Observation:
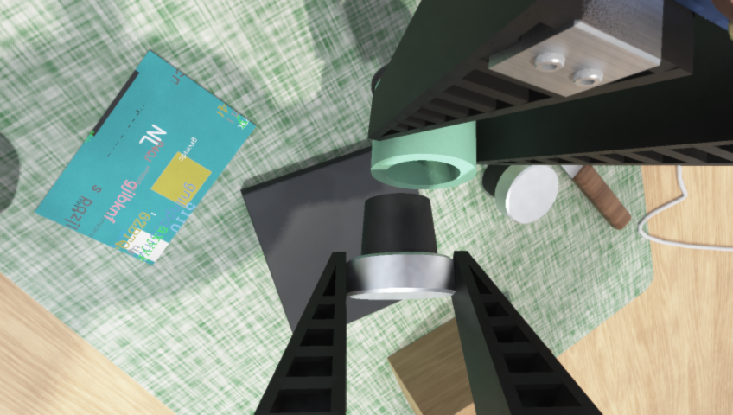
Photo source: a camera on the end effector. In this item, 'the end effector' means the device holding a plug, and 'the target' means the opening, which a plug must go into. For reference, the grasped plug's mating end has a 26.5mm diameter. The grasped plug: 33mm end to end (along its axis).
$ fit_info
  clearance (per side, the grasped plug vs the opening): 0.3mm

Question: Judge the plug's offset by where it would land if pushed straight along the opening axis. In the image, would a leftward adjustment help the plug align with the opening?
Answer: No
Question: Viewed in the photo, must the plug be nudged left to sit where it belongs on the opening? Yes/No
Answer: No
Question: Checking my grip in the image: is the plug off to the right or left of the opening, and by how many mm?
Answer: Left, 9 mm
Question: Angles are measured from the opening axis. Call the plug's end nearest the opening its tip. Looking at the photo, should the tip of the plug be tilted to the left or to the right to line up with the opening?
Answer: To the right.
